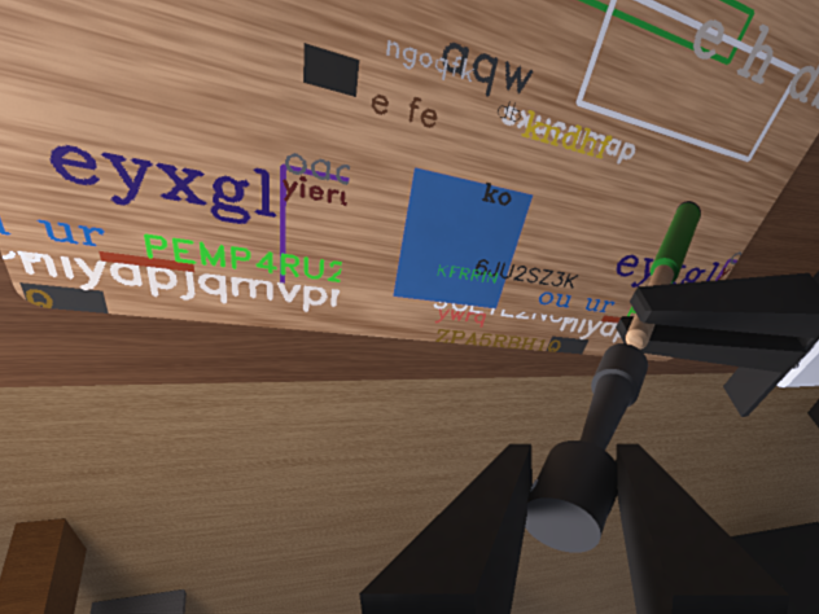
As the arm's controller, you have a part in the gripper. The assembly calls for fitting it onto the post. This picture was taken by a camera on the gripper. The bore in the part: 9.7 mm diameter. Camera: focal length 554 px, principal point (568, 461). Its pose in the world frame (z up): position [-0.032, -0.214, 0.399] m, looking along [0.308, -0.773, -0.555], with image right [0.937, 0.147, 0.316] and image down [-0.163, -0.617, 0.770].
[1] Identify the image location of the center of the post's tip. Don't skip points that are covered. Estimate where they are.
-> (635, 341)

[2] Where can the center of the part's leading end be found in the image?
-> (625, 362)

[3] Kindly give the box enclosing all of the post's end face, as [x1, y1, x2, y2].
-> [629, 335, 642, 347]

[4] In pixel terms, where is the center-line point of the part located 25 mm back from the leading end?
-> (609, 402)

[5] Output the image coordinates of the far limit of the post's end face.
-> (633, 347)

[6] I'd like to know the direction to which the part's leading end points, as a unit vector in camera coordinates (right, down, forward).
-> [0.29, -0.68, 0.67]

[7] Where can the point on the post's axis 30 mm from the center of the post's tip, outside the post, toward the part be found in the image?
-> (617, 386)

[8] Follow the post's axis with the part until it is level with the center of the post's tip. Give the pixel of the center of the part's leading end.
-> (635, 339)

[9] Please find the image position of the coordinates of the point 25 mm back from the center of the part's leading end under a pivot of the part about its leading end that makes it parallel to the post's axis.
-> (608, 403)

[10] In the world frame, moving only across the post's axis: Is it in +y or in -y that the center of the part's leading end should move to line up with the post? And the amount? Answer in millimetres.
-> 0.8 mm -y

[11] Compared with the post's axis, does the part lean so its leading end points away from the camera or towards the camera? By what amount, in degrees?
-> 1° away

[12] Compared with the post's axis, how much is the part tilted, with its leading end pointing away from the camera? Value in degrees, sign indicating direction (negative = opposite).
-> 1

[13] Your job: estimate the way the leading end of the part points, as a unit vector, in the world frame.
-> [0.59, -0.05, -0.80]

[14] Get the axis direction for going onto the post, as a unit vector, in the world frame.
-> [0.60, -0.03, -0.80]

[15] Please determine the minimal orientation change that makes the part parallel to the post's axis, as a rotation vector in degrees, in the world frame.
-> [1, -1, 1]

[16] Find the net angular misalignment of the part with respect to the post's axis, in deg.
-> 1
